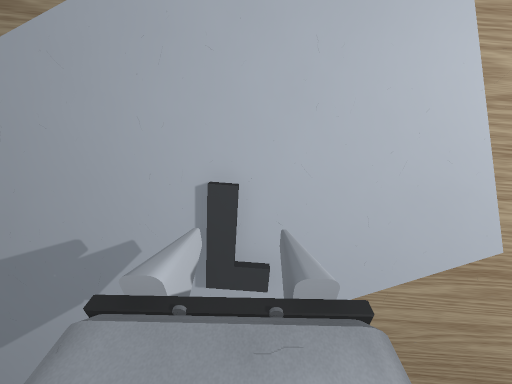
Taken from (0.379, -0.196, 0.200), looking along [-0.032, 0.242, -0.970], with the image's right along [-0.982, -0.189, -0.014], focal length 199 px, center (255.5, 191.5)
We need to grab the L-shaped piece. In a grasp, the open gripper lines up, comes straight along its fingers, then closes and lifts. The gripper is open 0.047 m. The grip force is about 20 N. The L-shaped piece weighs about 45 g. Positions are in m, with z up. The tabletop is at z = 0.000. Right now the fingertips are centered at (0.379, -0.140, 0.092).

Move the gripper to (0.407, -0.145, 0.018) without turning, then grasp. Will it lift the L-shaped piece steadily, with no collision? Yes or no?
No

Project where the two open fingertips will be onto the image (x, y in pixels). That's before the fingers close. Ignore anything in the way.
(194, 191) and (244, 192)

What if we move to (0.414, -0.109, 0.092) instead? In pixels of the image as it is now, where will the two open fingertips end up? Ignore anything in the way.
(138, 272) and (213, 273)

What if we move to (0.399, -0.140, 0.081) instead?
(174, 222) and (247, 224)
